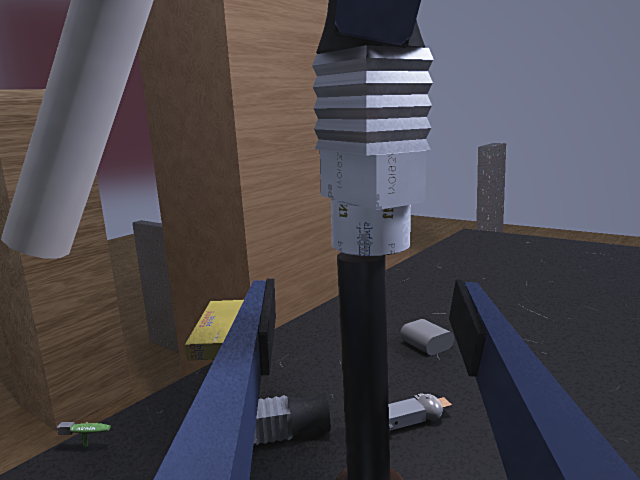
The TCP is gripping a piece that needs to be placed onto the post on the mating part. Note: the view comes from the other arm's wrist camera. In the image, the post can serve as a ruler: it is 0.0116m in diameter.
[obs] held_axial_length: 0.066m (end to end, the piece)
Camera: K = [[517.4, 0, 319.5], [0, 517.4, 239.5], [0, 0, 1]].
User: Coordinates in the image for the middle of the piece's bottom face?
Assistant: [370, 245]

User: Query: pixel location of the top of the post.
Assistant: [360, 255]

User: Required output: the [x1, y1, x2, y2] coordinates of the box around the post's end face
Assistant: [337, 248, 385, 262]

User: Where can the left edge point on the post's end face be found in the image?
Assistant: [336, 255]

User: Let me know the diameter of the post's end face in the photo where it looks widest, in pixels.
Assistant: 48

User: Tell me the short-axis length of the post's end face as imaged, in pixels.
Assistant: 14

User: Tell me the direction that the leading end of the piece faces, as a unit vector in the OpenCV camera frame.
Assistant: [0.03, 0.97, 0.25]

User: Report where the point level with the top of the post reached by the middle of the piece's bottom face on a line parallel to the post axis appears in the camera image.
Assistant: [370, 255]

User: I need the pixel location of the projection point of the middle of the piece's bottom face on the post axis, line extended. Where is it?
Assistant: [360, 245]

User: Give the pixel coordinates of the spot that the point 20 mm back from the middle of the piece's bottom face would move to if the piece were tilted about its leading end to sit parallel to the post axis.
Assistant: [367, 160]

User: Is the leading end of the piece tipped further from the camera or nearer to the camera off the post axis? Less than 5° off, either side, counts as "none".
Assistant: none

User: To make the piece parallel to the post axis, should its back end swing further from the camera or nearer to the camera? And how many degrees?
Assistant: 0°

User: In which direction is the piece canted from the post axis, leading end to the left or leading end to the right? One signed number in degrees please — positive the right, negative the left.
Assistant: -2

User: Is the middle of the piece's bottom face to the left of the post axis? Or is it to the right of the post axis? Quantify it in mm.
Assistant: 2.4 mm right

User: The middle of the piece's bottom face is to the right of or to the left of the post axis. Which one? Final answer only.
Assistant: Right

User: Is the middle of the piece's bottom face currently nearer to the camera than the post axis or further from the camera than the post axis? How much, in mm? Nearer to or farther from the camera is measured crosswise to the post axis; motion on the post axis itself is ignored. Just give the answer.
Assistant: 0.1 mm nearer
